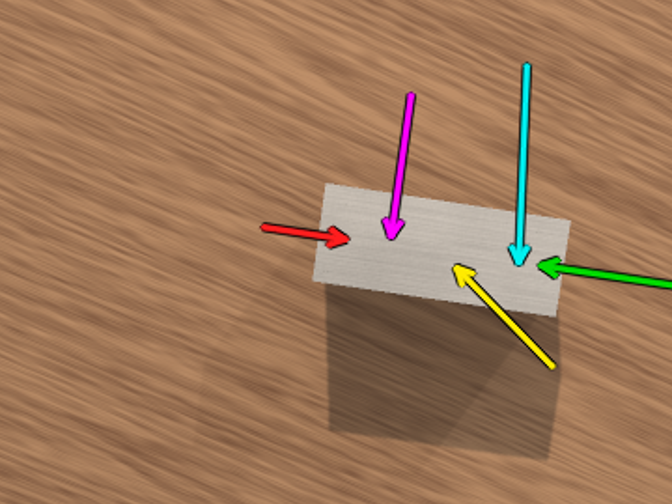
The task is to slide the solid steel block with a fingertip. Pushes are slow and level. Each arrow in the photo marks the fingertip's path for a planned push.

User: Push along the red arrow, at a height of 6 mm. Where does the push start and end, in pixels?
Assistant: From (263, 227) to (345, 239)

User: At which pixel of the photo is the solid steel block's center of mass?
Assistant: (440, 252)

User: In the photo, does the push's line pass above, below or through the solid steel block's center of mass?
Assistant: Through it

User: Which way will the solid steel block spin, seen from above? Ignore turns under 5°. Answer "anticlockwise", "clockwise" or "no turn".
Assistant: no turn
